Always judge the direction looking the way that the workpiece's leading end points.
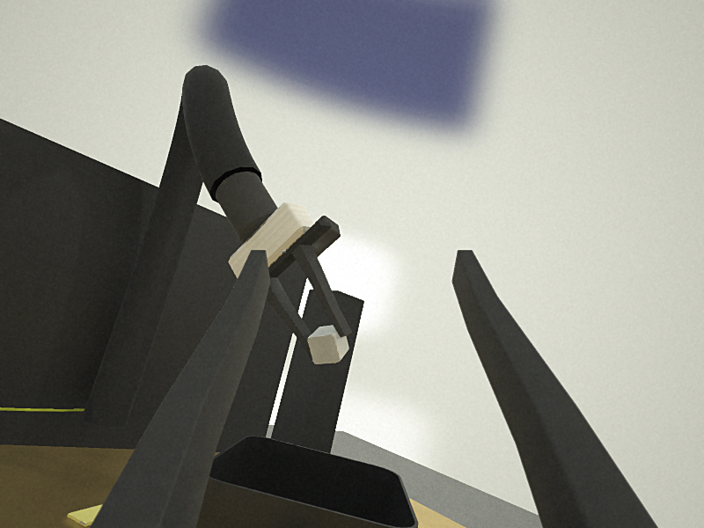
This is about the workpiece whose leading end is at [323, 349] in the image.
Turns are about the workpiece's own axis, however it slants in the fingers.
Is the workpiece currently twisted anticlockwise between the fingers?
yes
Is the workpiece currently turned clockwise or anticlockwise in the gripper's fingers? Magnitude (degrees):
anticlockwise, 28 deg
